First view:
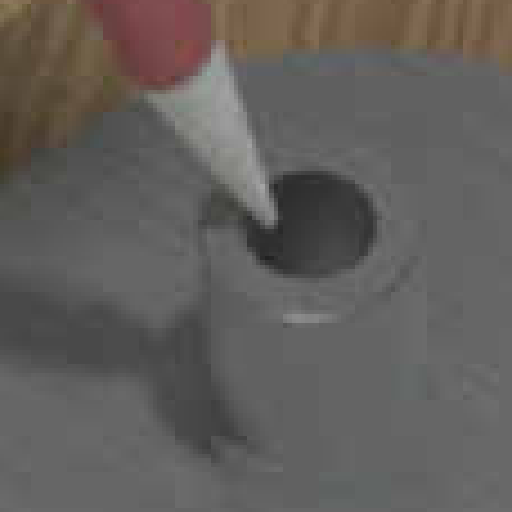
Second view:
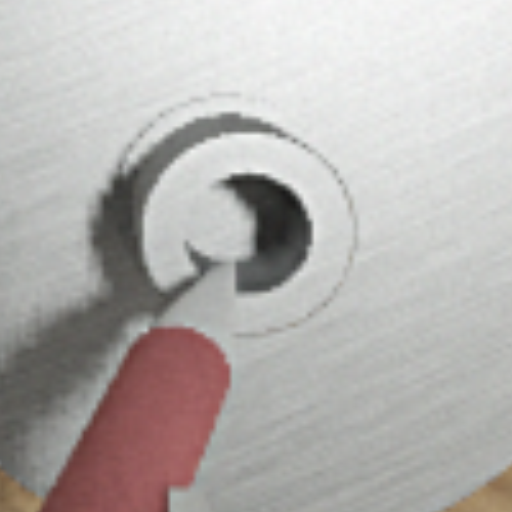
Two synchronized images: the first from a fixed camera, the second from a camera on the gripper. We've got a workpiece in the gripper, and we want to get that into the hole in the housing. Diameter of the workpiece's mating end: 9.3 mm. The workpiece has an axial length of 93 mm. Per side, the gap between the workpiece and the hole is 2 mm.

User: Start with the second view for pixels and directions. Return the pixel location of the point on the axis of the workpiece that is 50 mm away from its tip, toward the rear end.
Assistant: (115, 502)
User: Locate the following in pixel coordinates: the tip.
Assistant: (226, 265)
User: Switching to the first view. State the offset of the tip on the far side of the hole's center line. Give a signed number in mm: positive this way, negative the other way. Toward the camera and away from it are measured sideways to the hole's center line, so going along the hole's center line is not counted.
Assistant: +0.7
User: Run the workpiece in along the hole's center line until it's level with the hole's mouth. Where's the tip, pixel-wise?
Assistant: (269, 221)
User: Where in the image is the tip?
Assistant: (269, 219)
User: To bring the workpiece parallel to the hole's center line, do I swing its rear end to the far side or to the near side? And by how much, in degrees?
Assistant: Near side, 7 degrees
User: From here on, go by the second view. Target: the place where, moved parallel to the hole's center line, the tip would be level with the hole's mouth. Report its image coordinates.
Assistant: (226, 265)
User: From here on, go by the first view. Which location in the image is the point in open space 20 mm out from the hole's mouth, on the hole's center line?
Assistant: (303, 102)
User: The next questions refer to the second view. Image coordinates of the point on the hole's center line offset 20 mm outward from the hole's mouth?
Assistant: (268, 262)
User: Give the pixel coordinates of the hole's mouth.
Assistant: (248, 234)
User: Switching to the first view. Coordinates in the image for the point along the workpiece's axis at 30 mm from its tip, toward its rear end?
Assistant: (153, 18)
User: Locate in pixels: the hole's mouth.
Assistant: (310, 224)
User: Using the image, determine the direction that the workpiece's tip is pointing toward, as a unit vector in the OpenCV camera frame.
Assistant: [0.35, 0.56, 0.75]
